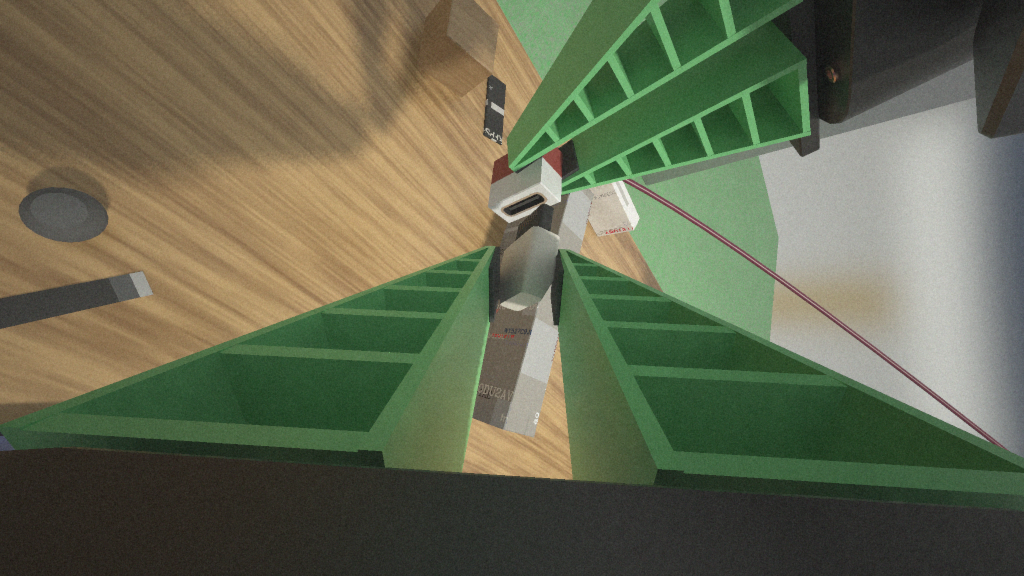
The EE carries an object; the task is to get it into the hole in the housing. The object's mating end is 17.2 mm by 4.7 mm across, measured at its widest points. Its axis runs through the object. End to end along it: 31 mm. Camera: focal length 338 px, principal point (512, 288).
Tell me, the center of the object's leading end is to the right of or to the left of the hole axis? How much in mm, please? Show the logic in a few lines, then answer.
Tip at (535, 217), hole at (523, 205)
Gap along the axis ≈ 13.2 mm
Pushed straight in, it lands at (537, 186)
Its miss has a component of 12.6 px to the right
Scale that way ≈ 2.74 px/mm
Offset = 12.6 / 2.74 = 4.6 mm
Answer: 4.6 mm right
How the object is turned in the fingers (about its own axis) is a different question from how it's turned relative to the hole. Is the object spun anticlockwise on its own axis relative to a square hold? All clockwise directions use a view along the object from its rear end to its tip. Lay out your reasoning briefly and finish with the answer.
Across its tip, its midline runs from (529, 214) to (541, 220)
Square in the fingers, that would run from (528, 216) to (542, 218)
So it's rolled about 29° clockwise
Answer: No
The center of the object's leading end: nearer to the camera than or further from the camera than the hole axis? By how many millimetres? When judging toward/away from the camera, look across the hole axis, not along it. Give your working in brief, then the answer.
Tip at (535, 217), hole at (523, 205)
Gap along the axis ≈ 13.2 mm
Pushed straight in, it lands at (537, 186)
Its miss has a component of 19.8 px nearer to the camera
Scale that way ≈ 1.78 px/mm
Offset = 19.8 / 1.78 = 11.1 mm
Answer: 11.1 mm nearer
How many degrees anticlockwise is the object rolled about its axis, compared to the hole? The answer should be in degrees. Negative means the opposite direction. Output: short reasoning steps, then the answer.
Across its tip, its midline runs from (529, 214) to (541, 220)
Matched to the hole, that would run from (531, 213) to (539, 221)
So it's rolled about 22° anticlockwise
Answer: 22
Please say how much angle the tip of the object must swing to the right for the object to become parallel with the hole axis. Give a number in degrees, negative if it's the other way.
-5
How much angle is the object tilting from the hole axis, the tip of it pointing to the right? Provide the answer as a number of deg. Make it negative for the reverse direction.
5
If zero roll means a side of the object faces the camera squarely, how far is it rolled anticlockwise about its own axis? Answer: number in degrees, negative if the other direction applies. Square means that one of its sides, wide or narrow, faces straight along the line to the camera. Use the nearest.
-25
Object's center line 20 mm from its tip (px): (525, 270)
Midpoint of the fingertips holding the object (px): (526, 272)
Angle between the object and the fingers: 42 deg
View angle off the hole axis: 53 deg
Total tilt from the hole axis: 5 deg
